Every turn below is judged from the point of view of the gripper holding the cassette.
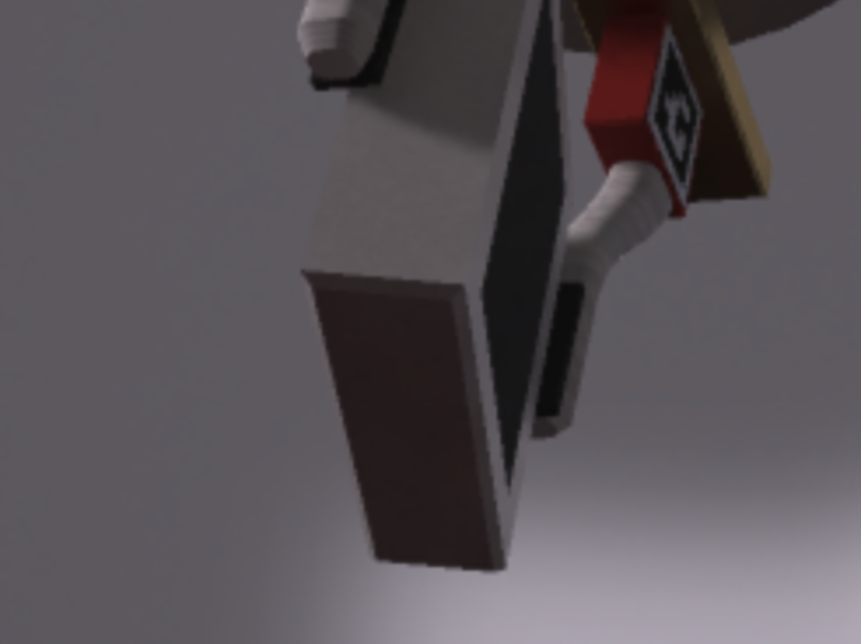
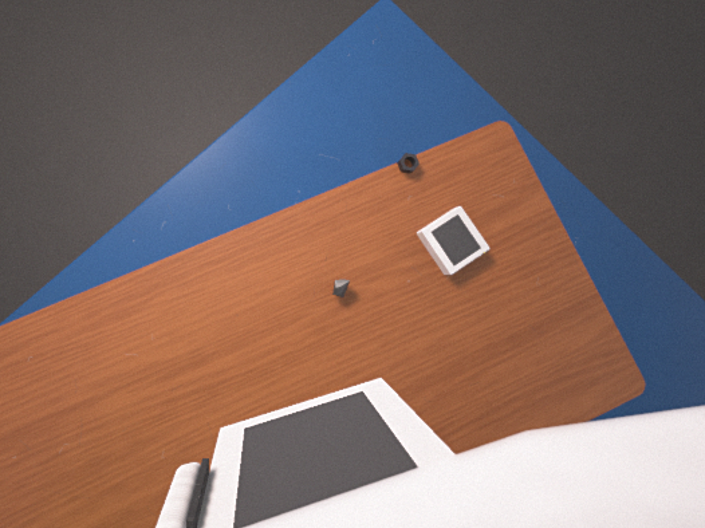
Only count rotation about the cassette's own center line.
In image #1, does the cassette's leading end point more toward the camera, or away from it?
toward
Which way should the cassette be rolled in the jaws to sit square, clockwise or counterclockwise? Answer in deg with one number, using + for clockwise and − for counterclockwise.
15
